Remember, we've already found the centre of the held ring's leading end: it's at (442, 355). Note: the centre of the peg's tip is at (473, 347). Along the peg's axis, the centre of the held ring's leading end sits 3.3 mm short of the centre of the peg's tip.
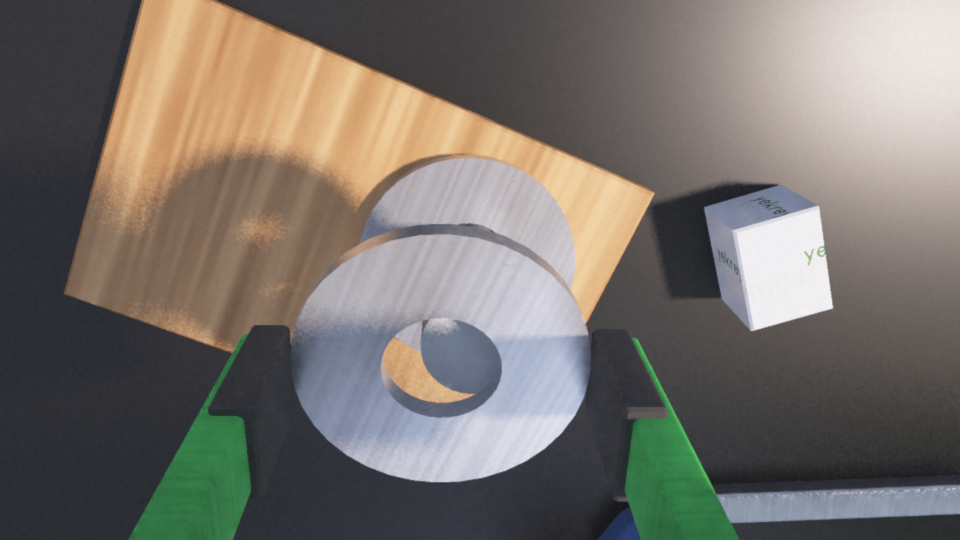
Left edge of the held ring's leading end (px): (296, 359)
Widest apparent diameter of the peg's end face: 106 px
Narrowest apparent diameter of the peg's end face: 95 px
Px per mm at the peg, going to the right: 5.8
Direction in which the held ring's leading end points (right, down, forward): [-0.03, -0.47, 0.88]
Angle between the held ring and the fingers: 6°
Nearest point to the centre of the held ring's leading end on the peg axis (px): (474, 356)
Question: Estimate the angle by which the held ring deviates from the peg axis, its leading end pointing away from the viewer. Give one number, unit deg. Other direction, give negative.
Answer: -7
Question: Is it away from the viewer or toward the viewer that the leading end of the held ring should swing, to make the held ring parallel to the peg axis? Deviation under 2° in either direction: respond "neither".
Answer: Away
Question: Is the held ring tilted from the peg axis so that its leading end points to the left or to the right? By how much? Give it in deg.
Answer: 1° right
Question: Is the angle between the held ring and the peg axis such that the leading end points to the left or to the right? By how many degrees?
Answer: 1° right
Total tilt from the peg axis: 8°
